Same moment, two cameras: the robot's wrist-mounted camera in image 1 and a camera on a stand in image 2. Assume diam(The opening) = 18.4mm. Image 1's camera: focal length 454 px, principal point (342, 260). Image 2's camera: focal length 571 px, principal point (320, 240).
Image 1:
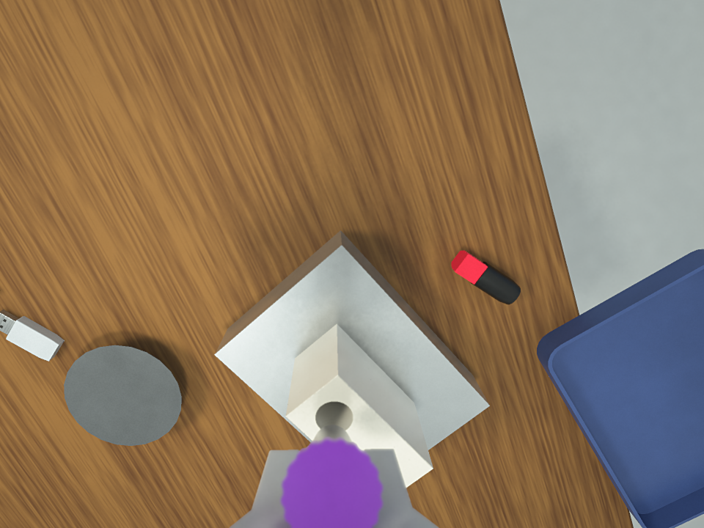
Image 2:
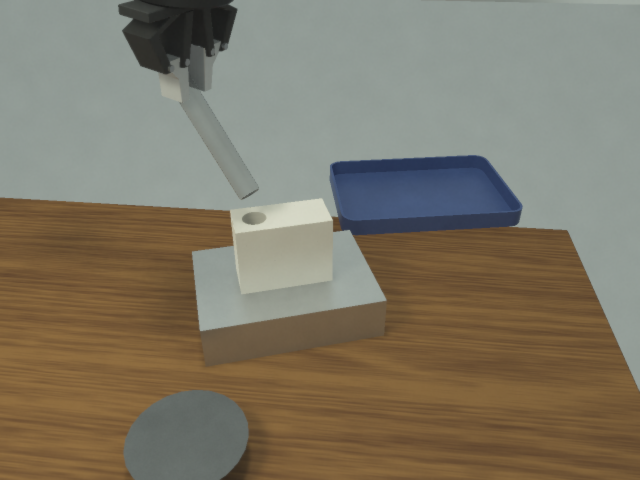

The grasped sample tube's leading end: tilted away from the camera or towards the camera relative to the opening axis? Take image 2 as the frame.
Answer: towards
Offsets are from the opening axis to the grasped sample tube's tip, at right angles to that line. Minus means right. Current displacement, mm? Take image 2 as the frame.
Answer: 1.6 mm
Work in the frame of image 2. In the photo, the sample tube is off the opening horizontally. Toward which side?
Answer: The left side
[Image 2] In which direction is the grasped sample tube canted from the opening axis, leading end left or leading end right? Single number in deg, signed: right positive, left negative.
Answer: +27.0
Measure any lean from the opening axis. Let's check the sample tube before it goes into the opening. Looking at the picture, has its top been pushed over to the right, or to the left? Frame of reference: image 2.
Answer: Left
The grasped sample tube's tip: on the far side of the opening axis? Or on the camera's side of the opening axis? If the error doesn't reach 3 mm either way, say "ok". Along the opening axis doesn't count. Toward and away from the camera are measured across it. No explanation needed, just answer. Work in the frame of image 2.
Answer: ok
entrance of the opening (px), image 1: (334, 417)
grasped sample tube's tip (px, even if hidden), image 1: (332, 444)
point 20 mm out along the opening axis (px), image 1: (334, 446)
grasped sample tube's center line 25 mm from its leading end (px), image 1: (332, 450)
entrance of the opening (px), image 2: (254, 218)
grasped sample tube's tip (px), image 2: (250, 194)
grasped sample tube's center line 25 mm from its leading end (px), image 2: (231, 164)
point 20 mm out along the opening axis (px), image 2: (252, 194)
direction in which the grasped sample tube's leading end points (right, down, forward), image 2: [0.50, 0.83, 0.24]
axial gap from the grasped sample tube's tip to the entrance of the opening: 20.6 mm
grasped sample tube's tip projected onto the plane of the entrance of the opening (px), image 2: (252, 218)
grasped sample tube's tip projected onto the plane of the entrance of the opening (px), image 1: (332, 415)
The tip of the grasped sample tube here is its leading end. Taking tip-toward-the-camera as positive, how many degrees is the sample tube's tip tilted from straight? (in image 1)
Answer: -34.3 degrees
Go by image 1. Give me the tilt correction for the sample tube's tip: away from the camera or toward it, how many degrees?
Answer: Toward the camera, 34.3°
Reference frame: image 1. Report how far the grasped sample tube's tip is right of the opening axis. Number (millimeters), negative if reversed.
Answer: -1.0
